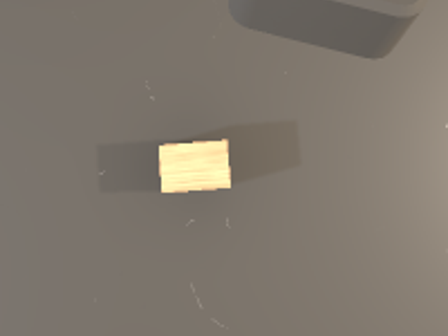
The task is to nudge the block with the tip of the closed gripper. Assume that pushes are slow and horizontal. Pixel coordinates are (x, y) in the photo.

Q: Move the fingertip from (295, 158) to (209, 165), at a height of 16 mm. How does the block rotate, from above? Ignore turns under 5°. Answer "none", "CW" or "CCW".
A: none
